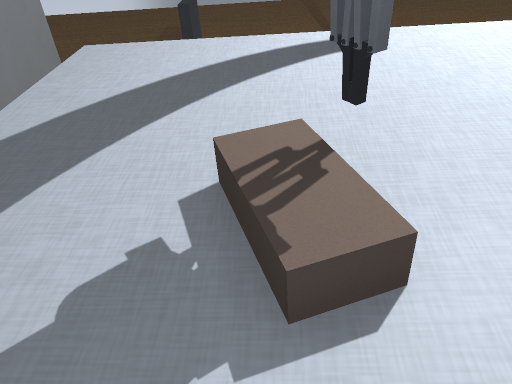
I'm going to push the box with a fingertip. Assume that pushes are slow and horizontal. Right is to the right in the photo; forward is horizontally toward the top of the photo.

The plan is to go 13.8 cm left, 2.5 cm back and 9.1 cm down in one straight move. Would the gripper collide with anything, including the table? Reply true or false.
true
